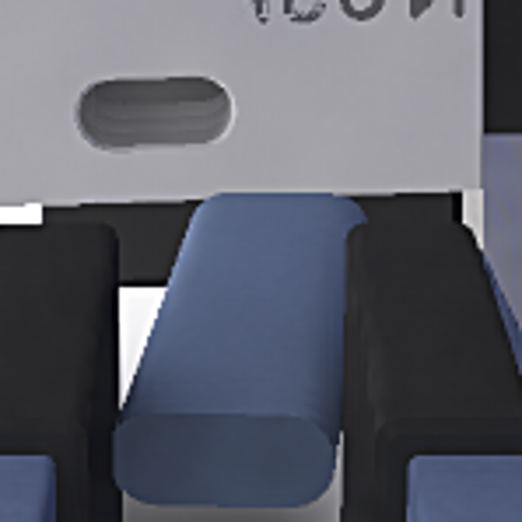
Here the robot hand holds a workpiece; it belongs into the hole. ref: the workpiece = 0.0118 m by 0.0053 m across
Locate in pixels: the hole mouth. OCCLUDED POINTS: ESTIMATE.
(155, 113)
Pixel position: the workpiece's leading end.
(279, 230)
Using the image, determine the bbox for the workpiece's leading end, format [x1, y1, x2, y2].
[192, 192, 367, 267]
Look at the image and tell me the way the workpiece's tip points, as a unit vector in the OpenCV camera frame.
[0.11, -0.30, 0.95]
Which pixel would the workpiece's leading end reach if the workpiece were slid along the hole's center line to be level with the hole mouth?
(272, 114)
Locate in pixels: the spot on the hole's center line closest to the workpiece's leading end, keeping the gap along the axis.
(140, 229)
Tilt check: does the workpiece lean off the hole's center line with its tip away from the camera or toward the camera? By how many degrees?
1° toward
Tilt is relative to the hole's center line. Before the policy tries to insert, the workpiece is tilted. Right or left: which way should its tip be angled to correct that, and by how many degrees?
Left, 6 degrees
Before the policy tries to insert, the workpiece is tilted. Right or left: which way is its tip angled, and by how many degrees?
Right, 6 degrees
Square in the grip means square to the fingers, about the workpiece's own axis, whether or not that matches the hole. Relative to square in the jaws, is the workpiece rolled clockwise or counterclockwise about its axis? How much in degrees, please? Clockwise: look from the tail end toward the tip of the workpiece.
2° counterclockwise
